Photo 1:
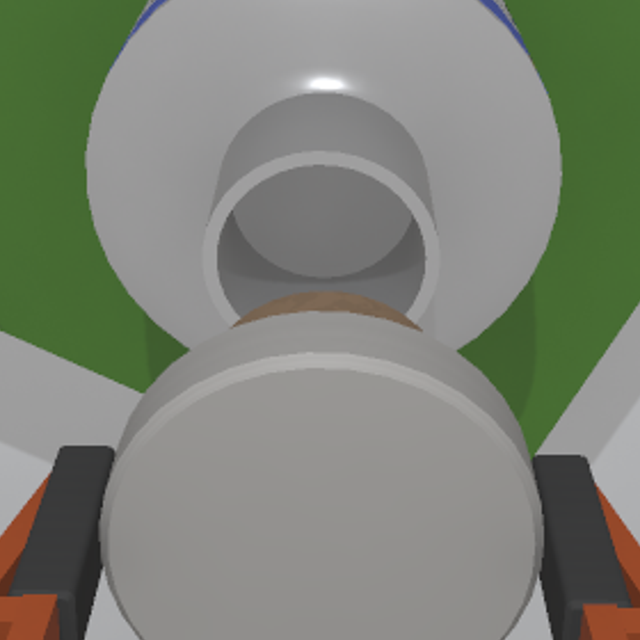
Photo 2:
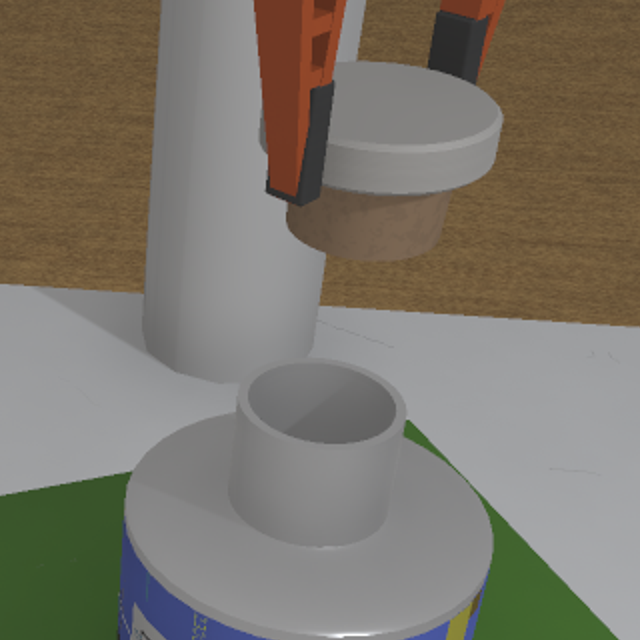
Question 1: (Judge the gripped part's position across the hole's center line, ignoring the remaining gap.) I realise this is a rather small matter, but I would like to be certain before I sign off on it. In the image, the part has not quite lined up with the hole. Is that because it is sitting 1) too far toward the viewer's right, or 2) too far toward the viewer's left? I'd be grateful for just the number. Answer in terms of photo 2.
1
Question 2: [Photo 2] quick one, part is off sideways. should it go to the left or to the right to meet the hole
to the left
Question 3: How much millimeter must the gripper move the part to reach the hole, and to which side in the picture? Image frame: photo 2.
2.8 mm to the left
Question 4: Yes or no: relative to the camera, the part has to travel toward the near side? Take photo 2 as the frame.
No
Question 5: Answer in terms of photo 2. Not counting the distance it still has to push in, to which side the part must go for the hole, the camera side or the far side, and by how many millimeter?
To the far side, 2.9 mm.
